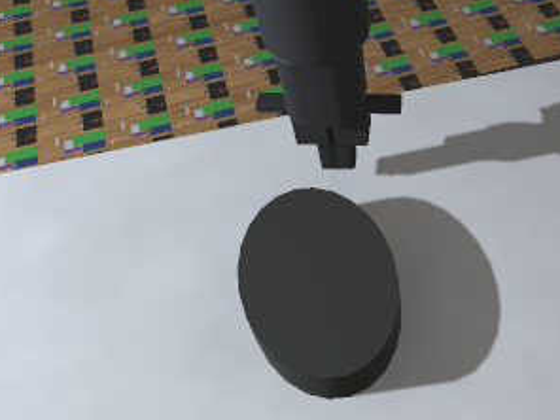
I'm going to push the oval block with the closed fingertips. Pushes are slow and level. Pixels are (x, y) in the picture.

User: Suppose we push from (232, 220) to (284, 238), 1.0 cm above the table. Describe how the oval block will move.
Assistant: It slides, and turns clockwise by about 10° (seen from above).
